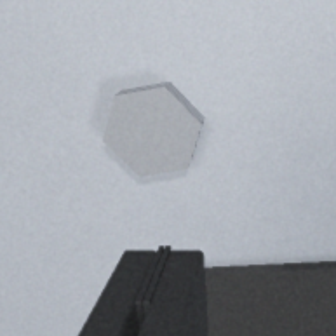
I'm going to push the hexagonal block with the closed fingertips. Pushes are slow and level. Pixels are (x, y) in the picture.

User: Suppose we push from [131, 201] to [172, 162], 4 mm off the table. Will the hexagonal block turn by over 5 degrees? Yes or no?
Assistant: Yes
